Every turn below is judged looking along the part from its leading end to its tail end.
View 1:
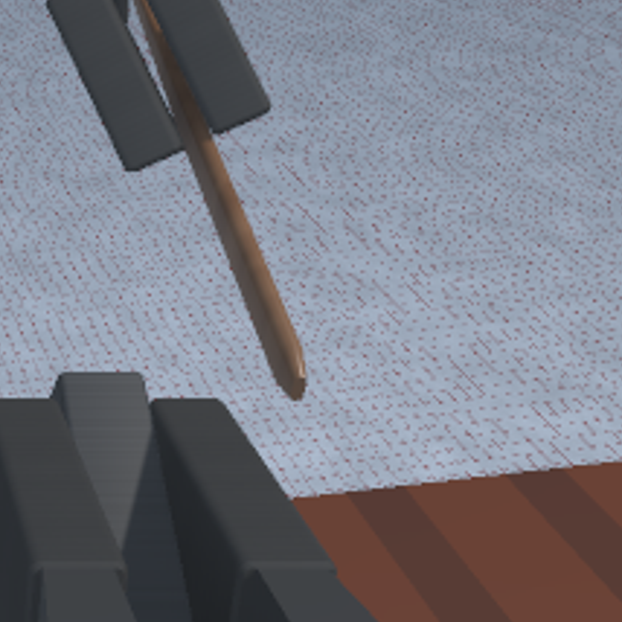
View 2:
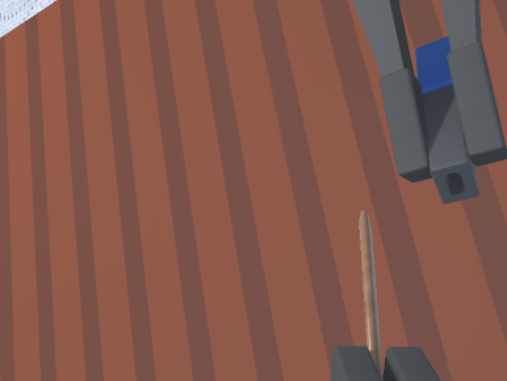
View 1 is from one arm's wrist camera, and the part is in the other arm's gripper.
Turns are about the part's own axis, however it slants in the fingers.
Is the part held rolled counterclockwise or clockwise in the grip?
Clockwise
